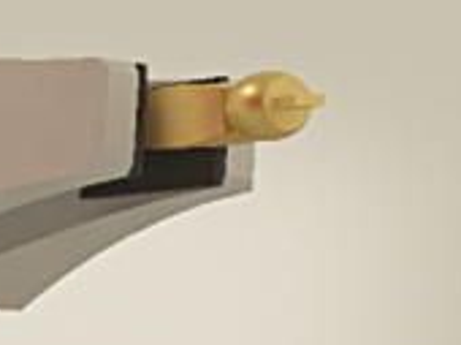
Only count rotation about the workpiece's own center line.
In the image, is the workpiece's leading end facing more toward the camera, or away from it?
toward
